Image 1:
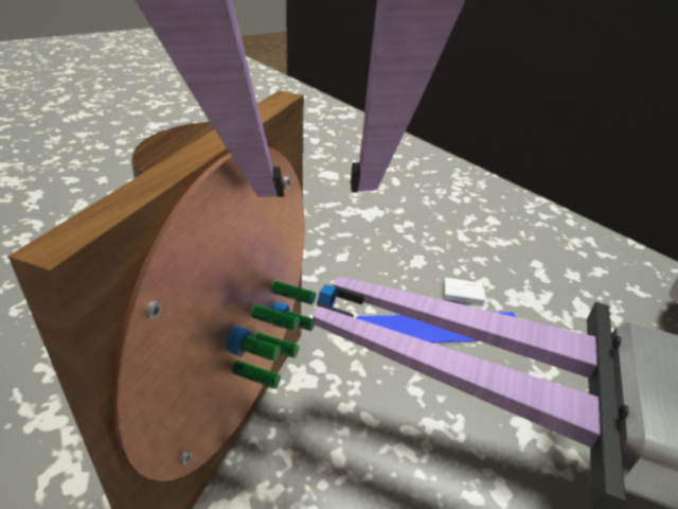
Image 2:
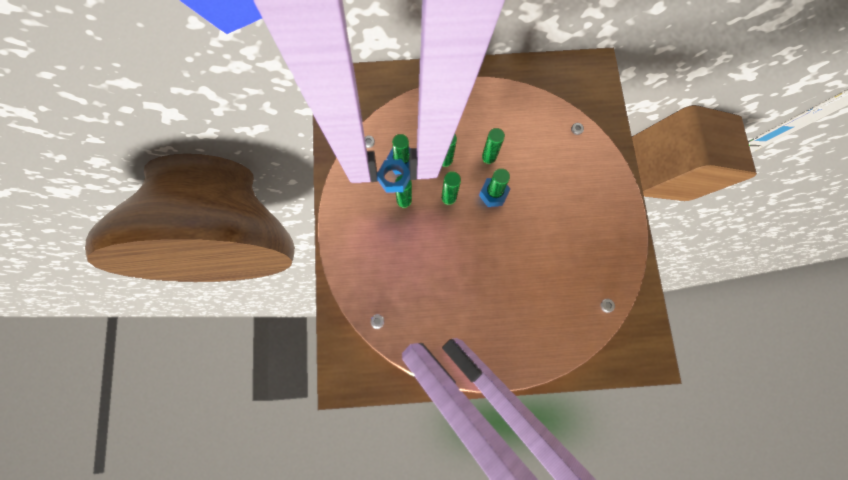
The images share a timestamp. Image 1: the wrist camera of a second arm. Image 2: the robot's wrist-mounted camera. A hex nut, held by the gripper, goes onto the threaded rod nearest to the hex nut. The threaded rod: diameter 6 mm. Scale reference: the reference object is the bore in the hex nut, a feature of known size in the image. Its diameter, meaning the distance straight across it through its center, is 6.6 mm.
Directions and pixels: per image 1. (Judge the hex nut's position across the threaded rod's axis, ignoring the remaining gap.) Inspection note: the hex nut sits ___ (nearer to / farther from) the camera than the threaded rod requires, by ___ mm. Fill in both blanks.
Farther from, 2.5 mm
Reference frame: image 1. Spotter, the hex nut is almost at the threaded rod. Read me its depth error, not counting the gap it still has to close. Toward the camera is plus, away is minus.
-2.5 mm
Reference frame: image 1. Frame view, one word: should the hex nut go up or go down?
down
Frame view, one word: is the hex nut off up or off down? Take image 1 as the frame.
up
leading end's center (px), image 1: (321, 296)
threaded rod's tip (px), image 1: (313, 298)
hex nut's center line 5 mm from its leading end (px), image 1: (332, 299)
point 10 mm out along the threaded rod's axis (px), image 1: (335, 305)
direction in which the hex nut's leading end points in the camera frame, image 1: [-0.92, -0.28, 0.26]
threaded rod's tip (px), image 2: (403, 182)
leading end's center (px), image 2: (393, 179)
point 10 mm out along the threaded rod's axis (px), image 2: (402, 170)
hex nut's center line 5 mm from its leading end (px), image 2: (393, 173)
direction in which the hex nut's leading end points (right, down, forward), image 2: [-0.01, 0.30, 0.95]
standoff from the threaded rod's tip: 2.2 mm
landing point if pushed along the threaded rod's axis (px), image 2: (394, 181)
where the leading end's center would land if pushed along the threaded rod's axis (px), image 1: (316, 294)
